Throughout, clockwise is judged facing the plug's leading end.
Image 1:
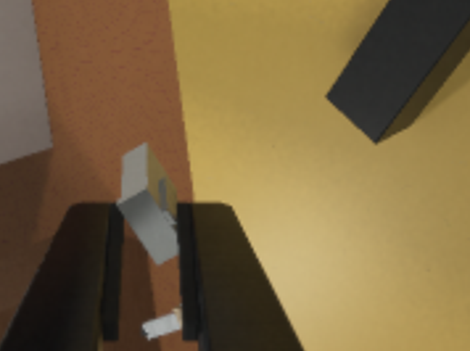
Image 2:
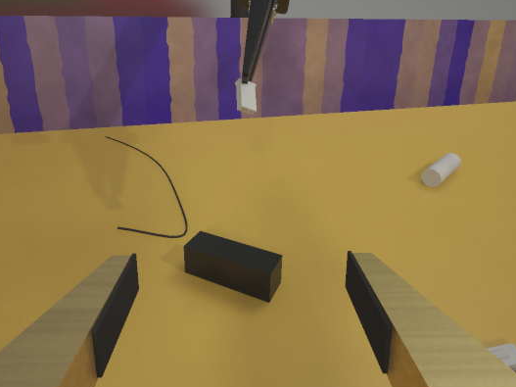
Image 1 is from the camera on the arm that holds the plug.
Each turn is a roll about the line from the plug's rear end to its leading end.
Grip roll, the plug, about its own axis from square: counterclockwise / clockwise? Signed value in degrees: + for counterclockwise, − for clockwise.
-31
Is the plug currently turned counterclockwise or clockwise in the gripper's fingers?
clockwise
